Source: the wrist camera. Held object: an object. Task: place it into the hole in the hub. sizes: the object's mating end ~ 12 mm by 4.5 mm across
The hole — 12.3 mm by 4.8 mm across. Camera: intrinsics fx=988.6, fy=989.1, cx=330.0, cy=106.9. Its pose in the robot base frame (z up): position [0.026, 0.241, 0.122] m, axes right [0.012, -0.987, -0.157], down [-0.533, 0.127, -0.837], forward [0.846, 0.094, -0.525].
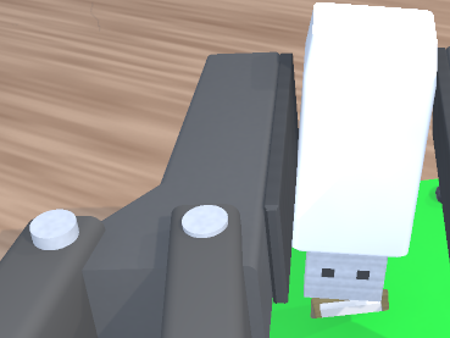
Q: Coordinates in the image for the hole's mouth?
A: (349, 303)
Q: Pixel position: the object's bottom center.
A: (342, 289)
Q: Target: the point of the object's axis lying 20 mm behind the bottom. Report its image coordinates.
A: (354, 191)
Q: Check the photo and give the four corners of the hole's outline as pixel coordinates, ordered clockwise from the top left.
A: (311, 297), (388, 288), (389, 310), (310, 318)
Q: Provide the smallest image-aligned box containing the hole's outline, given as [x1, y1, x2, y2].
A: [310, 288, 389, 318]
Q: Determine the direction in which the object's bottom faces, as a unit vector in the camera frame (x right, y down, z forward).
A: [-0.08, 0.81, 0.58]
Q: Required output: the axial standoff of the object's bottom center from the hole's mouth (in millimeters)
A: 3.1
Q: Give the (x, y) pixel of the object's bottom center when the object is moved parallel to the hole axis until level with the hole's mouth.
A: (345, 304)
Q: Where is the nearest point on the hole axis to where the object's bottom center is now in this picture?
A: (346, 289)
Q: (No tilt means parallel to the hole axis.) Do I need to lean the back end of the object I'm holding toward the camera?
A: No.
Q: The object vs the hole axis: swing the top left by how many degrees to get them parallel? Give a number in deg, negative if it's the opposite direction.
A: 13
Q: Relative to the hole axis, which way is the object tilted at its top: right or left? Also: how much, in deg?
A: 13° right
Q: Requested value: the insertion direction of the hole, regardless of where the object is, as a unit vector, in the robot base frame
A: [0.00, 0.00, -1.00]
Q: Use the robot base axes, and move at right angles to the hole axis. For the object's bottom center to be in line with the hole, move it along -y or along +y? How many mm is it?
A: 0.7 mm -y
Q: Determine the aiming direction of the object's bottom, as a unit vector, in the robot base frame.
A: [0.05, 0.23, -0.97]
